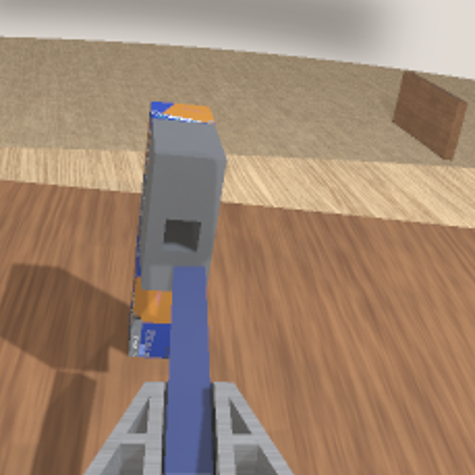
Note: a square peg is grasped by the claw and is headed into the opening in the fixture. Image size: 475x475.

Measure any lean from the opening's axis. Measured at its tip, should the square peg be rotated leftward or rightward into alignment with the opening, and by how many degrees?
Leftward, 4°
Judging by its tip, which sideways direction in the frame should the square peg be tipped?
Left
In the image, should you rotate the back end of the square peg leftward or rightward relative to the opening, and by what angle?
Rightward, 4°
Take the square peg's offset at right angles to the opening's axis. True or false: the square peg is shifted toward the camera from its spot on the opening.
False
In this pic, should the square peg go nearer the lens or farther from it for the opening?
Nearer
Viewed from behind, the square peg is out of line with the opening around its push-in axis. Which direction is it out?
Counterclockwise
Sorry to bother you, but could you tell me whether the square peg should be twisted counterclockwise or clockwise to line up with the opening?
Clockwise
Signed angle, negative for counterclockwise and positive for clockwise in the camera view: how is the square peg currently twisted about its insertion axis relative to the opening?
-6°
